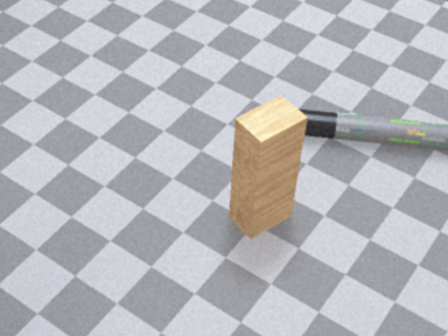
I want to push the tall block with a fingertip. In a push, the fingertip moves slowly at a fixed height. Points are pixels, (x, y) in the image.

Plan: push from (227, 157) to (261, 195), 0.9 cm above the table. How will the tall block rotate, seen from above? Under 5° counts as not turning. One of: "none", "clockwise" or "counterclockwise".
clockwise
